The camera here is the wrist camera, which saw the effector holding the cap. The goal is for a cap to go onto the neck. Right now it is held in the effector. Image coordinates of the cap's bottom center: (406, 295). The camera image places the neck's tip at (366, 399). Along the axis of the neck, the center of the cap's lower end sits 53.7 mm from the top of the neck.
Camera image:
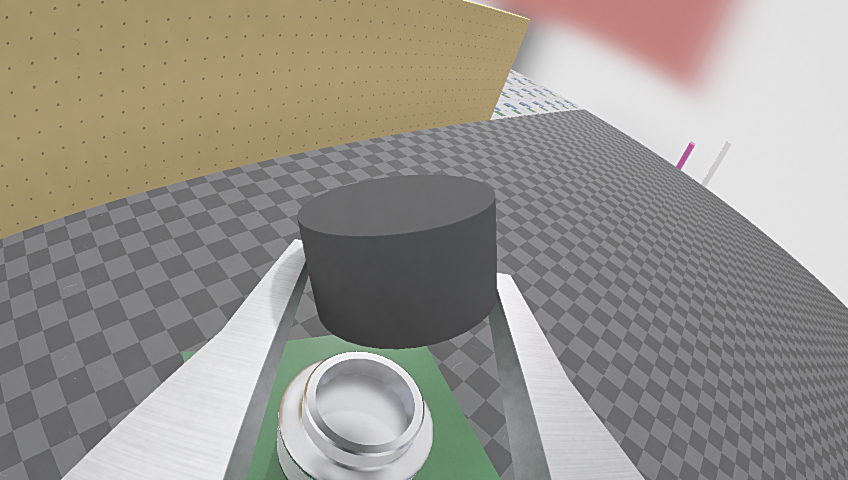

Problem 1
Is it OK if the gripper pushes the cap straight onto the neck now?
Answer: Not yet. Tilt the cap's top 24° to the right and 10° toward the viewer, pivoting on its bottom. Shift the cap 1.0 mm toward the viewer. Then slide it straight on.
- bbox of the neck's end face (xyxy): [307, 351, 422, 452]
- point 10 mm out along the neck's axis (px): (371, 385)
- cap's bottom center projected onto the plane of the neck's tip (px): (366, 396)
